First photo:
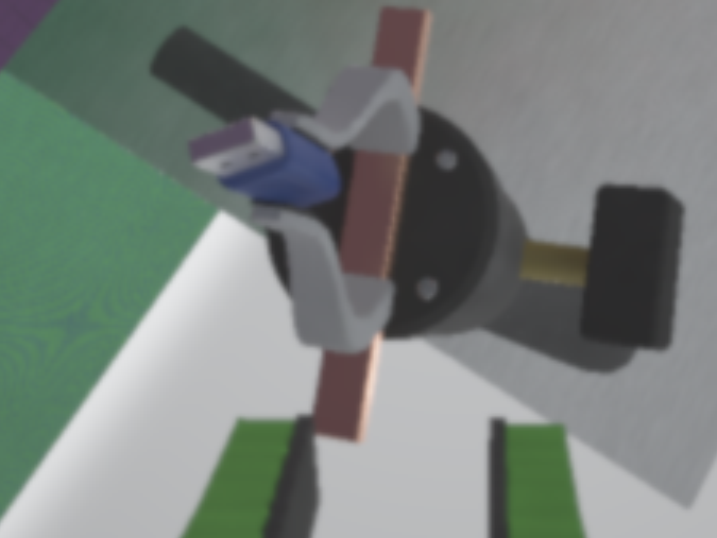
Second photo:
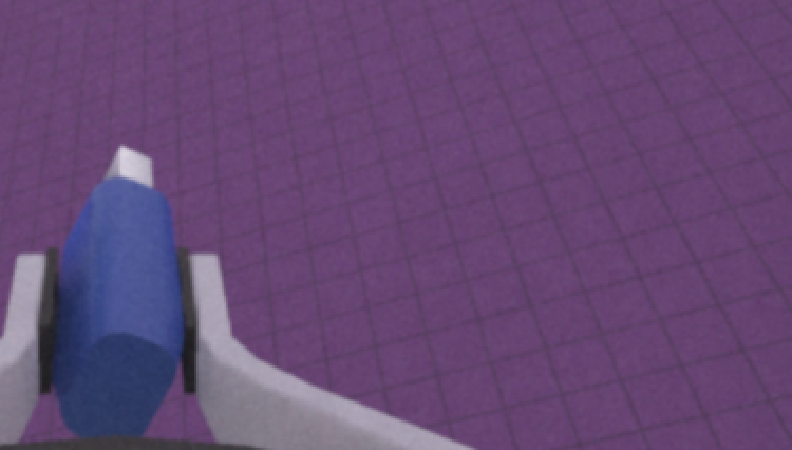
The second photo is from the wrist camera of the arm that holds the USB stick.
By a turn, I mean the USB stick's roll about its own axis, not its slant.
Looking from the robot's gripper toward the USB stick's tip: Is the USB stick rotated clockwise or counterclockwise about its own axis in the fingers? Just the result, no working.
clockwise
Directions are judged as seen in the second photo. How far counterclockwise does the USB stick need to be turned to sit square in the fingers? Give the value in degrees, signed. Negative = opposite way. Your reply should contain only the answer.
26
